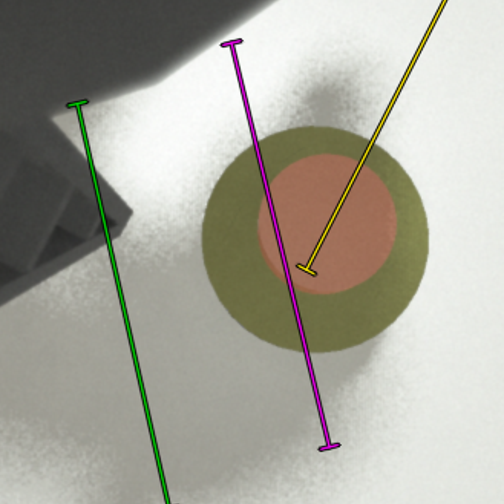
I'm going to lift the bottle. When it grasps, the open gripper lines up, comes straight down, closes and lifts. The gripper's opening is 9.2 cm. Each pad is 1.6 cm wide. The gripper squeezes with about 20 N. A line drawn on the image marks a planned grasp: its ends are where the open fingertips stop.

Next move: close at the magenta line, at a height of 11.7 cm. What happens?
It's held firmly, and lifts cleanly.
